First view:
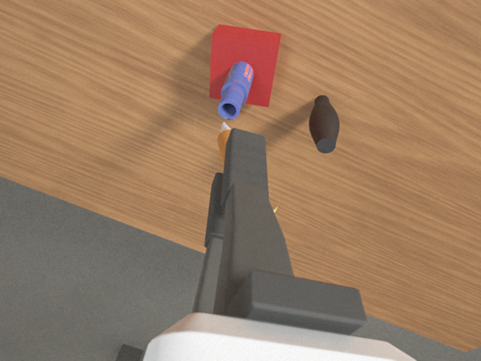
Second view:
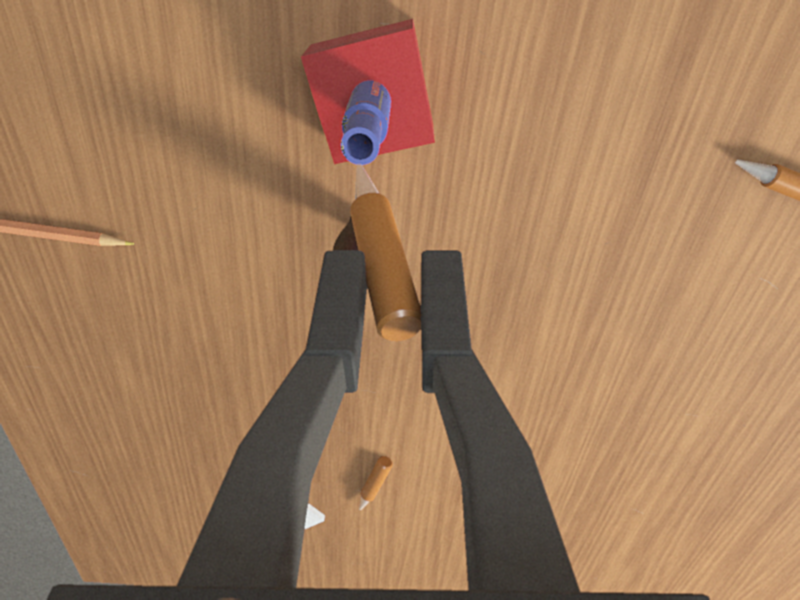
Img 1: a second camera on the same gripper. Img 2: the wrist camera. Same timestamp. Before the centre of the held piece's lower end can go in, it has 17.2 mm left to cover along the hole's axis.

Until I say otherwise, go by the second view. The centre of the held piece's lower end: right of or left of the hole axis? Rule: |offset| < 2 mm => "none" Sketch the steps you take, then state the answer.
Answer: Tip at (359, 165), hole at (360, 146)
Gap along the axis ≈ 17.2 mm
Pushed straight in, it lands at (363, 146)
Its miss has a component of 3.3 px right
Scale that way ≈ 3.01 px/mm
Offset = 3.3 / 3.01 = 1.1 mm
So: none

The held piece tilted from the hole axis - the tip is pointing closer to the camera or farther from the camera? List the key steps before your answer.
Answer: Tip at (359, 165)
50 mm back along its center line: (390, 284)
If it were straight, that would be at (341, 246)
The difference has a component of 32.0 px farther from the camera
At about 3.5 px/mm, that's 32.0 / 3.5 = 9.1 mm
Its tail end leans asin(9.1 / 50) = 10° that way, so its tip points closer to the camera
So: Closer

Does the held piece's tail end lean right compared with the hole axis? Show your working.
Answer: Tip at (359, 165)
50 mm back along its center line: (390, 284)
If it were straight, that would be at (341, 246)
The difference has a component of 57.8 px right
At about 4.13 px/mm, that's 57.8 / 4.13 = 14.0 mm
Its tail end leans asin(14.0 / 50) = 16° that way, so its tip points left
So: Yes
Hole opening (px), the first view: (228, 110)
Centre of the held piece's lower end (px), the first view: (223, 123)
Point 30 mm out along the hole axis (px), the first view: (218, 138)
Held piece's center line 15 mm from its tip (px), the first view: (227, 135)
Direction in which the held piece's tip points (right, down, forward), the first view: [-0.17, -0.54, 0.83]
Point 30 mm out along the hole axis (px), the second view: (351, 182)
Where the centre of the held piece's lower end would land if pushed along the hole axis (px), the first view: (229, 108)

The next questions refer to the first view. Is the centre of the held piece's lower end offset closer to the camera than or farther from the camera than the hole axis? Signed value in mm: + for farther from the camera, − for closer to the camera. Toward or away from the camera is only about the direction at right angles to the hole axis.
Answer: -1.1
